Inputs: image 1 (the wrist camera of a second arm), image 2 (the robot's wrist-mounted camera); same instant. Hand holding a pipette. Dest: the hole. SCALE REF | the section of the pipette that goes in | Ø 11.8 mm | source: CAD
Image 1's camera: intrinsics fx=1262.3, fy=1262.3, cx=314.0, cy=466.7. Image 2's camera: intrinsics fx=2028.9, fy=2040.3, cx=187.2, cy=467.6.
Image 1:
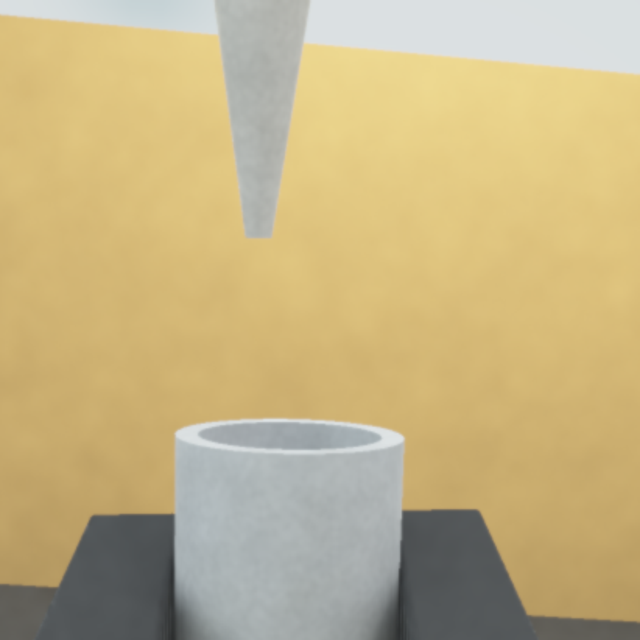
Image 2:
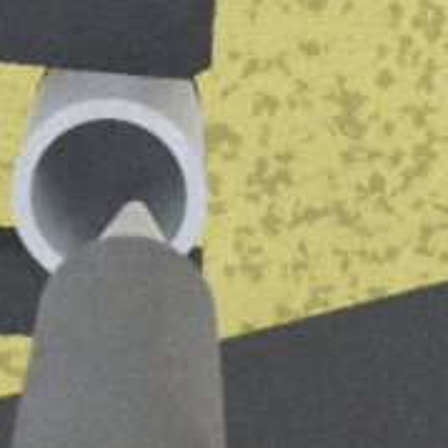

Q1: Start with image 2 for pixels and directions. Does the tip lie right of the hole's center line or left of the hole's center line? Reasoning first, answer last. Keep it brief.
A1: Tip at (134, 213), hole at (108, 196)
Gap along the axis ≈ 17.2 mm
Pushed straight in, it lands at (137, 168)
Its miss has a component of 29.8 px right
Scale that way ≈ 9.68 px/mm
Offset = 29.8 / 9.68 = 3.1 mm
=> right
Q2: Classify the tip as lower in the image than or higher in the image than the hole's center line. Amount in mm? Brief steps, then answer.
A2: Tip at (134, 213), hole at (108, 196)
Gap along the axis ≈ 17.2 mm
Pushed straight in, it lands at (137, 168)
Its miss has a component of 28.6 px up in the image
Scale that way ≈ 9.51 px/mm
Offset = 28.6 / 9.51 = 3.0 mm
=> higher, 3.0 mm
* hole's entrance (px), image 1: (289, 435)
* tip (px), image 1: (258, 238)
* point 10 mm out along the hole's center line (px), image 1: (292, 322)
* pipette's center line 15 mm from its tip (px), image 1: (261, 62)
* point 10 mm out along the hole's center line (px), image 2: (105, 223)
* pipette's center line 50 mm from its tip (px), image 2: (122, 398)
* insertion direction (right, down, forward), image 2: [-0.01, -0.38, 0.92]
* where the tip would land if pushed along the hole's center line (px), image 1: (255, 429)
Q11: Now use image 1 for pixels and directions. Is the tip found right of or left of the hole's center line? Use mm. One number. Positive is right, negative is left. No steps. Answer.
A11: -3.1
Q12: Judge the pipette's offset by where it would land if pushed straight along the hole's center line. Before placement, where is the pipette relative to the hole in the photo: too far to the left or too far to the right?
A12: It's too far to the left.
